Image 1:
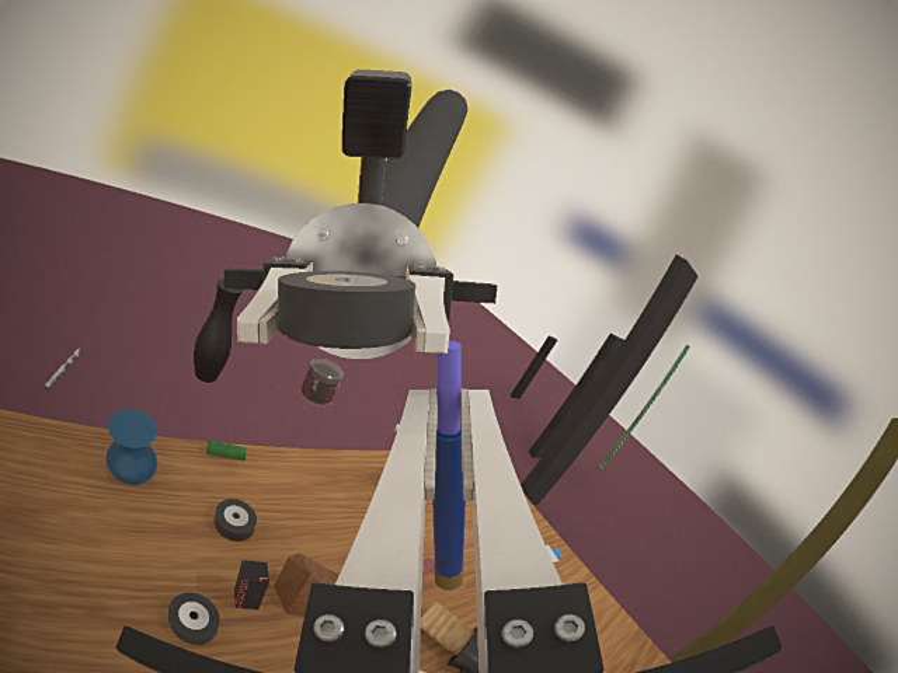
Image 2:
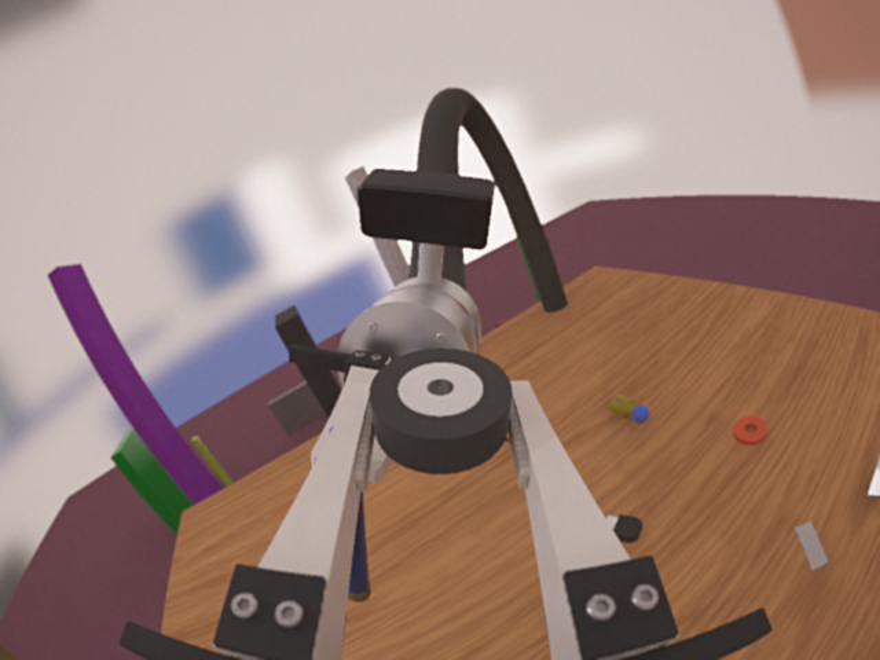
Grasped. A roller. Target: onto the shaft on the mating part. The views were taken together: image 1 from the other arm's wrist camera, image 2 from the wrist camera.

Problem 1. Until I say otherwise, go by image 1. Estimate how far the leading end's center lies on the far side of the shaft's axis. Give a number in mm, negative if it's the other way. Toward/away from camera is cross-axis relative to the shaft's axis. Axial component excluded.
-0.1
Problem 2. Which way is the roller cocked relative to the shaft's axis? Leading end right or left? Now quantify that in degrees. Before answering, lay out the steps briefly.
Leading end at [344, 329]
10 mm back along its center line: [346, 291]
If it were straight, that would be at [341, 292]
The difference has a component of 4.2 px right
At about 3.84 px/mm, that's 4.2 / 3.84 = 1.1 mm
Its tail end leans asin(1.1 / 10) = 6° that way, so its leading end points left
=> Left, 6°
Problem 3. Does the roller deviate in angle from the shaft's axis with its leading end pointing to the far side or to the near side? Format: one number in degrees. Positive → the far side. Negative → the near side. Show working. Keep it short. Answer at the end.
Leading end at [344, 329]
10 mm back along its center line: [346, 291]
If it were straight, that would be at [341, 292]
The difference has a component of 0.7 px to the far side
At about 1.0 px/mm, that's 0.7 / 1.0 = 0.7 mm
Its tail end leans asin(0.7 / 10) = 4° that way, so its leading end points to the near side
=> -4
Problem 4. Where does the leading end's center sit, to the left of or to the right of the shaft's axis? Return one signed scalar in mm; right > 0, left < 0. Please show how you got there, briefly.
Leading end at [344, 329], shaft at [449, 345]
Gap along the axis ≈ 5.9 mm
Pushed straight on, it lands at [346, 350]
Its miss has a component of 102.9 px left
Scale that way ≈ 3.73 px/mm
Offset = 102.9 / 3.73 = 27.6 mm
=> -27.6
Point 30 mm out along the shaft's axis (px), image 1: [449, 233]
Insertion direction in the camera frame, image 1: [0.00, 0.94, 0.34]
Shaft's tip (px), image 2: [340, 431]
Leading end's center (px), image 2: [441, 425]
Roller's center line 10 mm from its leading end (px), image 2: [440, 396]
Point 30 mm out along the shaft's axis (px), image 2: [335, 336]
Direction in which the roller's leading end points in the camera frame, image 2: [0.02, 0.86, 0.50]
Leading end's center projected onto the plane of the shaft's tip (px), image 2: [439, 441]
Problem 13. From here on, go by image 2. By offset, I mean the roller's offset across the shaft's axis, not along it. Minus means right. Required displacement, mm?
27.4 mm
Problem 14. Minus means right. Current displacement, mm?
-27.4 mm
